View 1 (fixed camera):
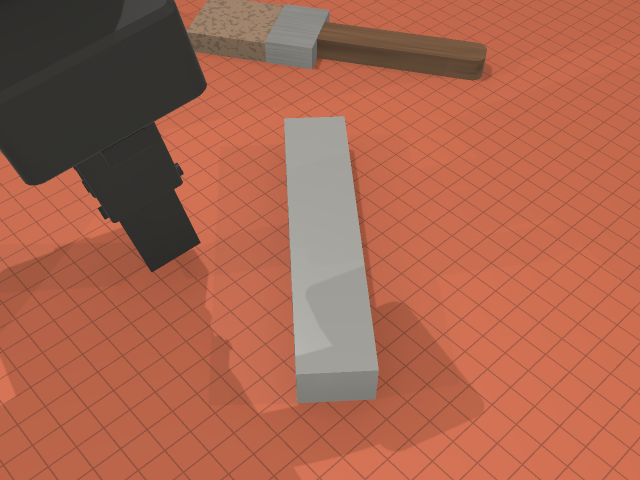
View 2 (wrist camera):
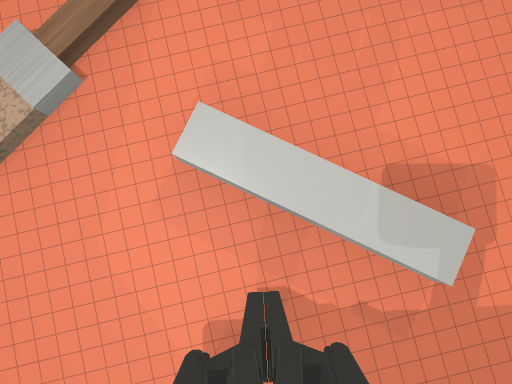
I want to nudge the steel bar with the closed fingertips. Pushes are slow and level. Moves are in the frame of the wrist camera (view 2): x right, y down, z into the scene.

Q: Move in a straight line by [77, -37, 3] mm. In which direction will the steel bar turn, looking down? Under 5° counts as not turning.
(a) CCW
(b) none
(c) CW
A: a

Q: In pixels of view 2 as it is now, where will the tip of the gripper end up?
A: [427, 234]

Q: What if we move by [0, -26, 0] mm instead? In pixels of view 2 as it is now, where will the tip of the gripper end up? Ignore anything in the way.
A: [264, 258]

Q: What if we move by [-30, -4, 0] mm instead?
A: [199, 307]
